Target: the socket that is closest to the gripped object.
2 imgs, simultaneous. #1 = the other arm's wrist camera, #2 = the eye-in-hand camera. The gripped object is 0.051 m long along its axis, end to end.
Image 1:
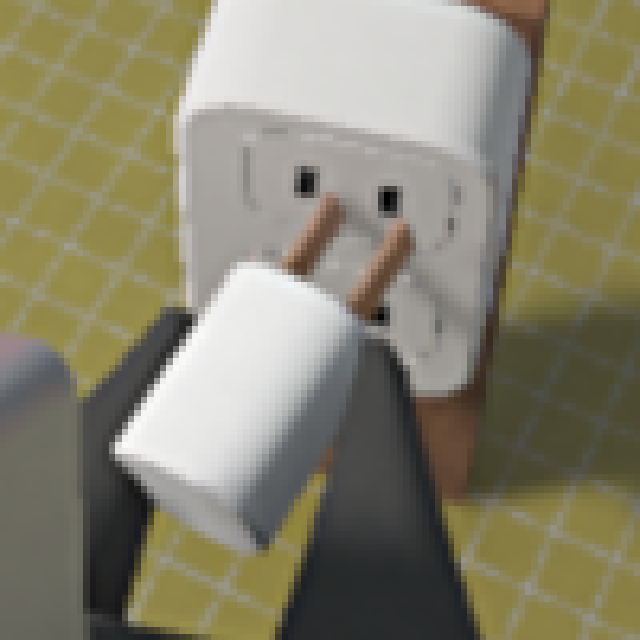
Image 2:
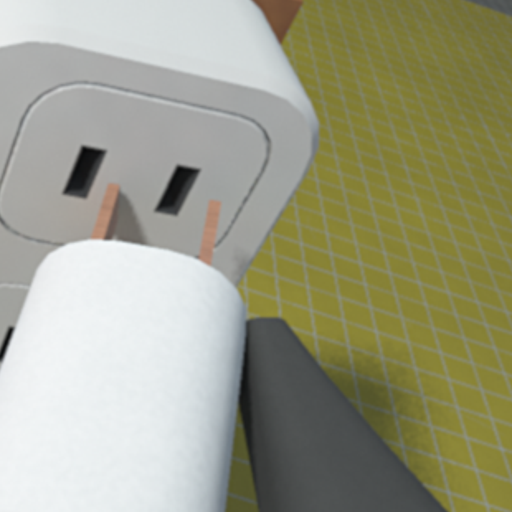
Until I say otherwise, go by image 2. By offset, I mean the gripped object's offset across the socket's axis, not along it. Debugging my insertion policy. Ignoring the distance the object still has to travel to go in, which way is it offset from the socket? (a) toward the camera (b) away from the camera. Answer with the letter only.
b

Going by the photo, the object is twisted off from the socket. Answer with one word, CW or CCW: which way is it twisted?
CCW
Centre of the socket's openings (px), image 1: [348, 192]
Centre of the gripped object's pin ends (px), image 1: [373, 216]
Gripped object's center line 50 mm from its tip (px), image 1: [190, 500]
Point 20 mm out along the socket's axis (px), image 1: [316, 306]
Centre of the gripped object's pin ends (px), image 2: [162, 208]
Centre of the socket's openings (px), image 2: [131, 181]
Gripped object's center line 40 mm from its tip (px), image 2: [95, 488]
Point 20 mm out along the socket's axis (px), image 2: [157, 297]
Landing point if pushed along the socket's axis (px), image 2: [159, 196]
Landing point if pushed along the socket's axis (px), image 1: [376, 203]

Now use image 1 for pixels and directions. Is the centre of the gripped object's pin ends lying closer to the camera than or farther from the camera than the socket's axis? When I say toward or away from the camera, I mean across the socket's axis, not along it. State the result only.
Farther

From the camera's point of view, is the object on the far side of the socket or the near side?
The far side

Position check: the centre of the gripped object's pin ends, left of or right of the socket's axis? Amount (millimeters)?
Right, 5 mm

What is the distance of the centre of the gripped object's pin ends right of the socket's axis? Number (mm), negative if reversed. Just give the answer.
5
